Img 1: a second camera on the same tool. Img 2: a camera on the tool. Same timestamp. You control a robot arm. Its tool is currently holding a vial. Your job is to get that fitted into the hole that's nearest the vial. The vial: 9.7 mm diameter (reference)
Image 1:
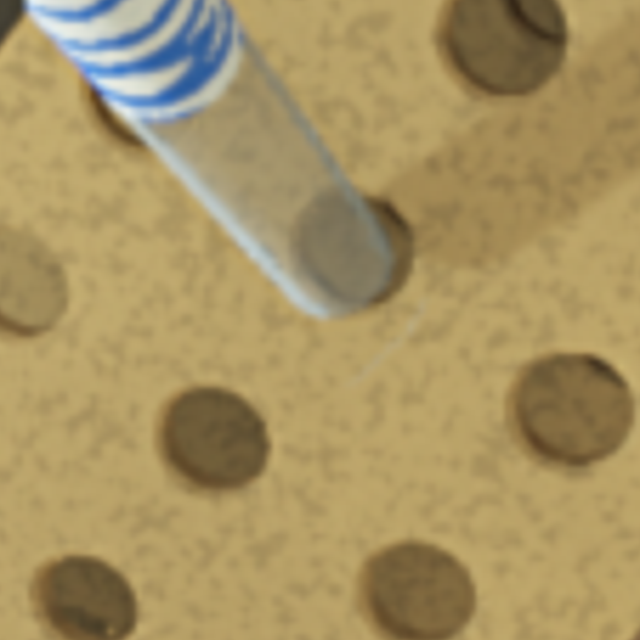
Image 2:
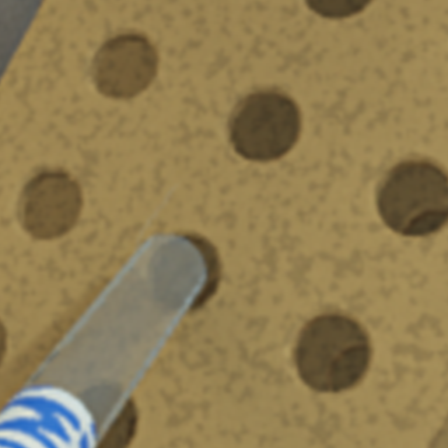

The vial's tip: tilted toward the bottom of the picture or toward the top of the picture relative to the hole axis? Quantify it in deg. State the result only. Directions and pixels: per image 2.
34° up

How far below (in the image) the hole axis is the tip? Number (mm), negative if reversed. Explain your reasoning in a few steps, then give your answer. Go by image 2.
Tip at [172, 265], hole at [180, 272]
Gap along the axis ≈ 3.7 mm
Pushed straight in, it lands at [181, 271]
Its miss has a component of 0.4 px toward the top of the picture
Scale that way ≈ 7.08 px/mm
Offset = 0.4 / 7.08 = 0.1 mm
=> -0.1
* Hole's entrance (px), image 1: [353, 252]
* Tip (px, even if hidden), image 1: [338, 265]
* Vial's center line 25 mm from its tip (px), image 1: [258, 165]
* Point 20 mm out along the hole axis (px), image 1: [272, 326]
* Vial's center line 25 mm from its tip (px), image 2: [114, 342]
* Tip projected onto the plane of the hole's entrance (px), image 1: [352, 253]
